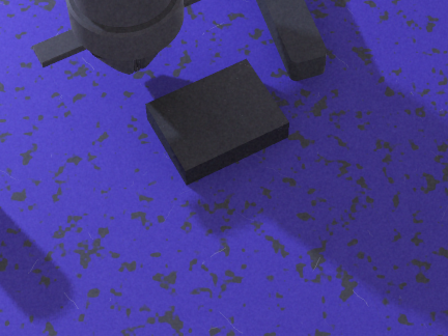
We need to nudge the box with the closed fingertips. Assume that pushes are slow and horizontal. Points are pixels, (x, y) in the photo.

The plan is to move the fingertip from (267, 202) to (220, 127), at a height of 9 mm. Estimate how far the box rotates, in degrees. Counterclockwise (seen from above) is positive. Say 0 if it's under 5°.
0
